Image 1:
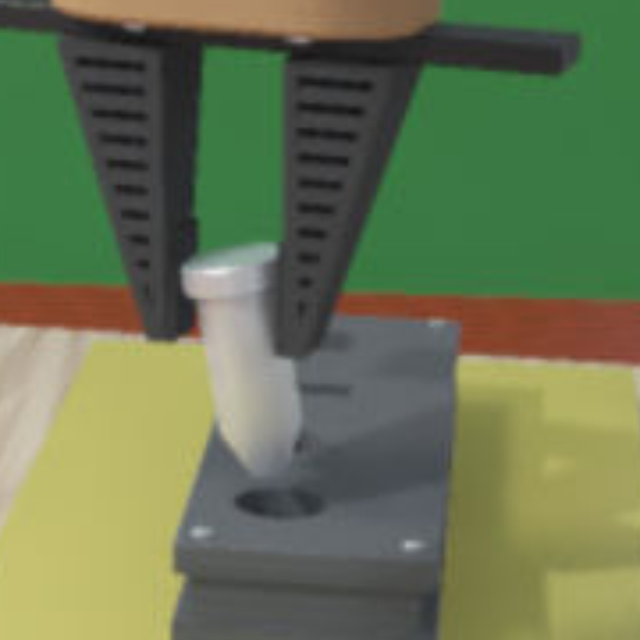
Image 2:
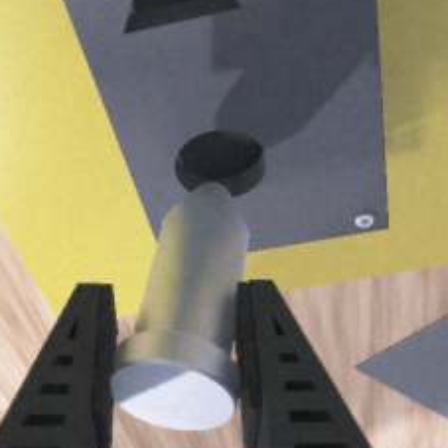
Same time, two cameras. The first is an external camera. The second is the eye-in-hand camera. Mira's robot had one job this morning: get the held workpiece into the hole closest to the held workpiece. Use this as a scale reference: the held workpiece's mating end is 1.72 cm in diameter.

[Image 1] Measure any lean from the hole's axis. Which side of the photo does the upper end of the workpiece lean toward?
The left.

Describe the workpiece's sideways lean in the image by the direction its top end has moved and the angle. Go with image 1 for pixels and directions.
Left, 11°

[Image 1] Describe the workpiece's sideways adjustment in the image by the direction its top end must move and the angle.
Right, 11°

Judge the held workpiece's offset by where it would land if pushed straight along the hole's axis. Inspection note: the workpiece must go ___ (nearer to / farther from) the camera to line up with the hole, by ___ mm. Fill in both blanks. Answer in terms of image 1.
Farther from, 1.0 mm

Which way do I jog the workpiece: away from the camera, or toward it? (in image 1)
away

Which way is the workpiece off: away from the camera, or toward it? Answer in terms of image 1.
toward

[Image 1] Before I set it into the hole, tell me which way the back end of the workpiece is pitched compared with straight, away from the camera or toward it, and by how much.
Away from the camera by 2°

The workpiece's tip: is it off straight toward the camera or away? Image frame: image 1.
Toward, by 2°.

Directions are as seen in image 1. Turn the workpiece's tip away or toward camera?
away

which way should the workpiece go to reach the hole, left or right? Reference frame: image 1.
right
